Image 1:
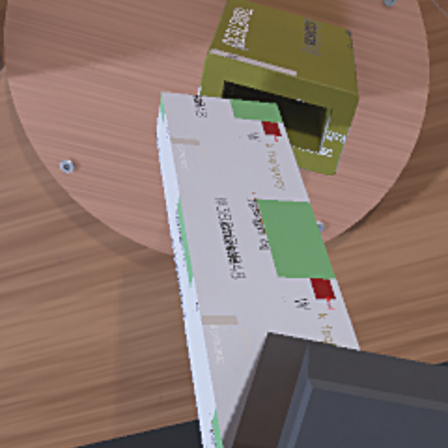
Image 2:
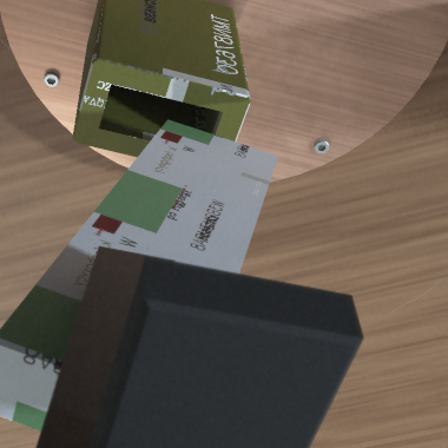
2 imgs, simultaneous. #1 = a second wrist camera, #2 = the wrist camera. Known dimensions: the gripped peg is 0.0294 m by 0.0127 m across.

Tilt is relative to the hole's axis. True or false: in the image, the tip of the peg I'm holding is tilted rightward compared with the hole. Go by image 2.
True
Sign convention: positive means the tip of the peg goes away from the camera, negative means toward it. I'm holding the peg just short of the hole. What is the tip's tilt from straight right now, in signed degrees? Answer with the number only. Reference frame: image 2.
14
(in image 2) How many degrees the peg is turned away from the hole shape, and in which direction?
2° counterclockwise
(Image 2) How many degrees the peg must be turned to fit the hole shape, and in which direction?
2° clockwise
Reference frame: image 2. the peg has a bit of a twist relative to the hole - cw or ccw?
ccw
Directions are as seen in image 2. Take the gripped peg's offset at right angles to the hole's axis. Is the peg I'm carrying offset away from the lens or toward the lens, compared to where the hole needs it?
It's offset away from the lens.
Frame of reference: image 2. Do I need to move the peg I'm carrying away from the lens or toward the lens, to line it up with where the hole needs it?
I need to move it toward the lens.
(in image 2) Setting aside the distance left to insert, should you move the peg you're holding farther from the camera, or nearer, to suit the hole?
Nearer
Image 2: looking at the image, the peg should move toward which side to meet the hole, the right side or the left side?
the left side
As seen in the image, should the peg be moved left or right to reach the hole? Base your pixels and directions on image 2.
Left
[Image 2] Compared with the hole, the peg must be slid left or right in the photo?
Left
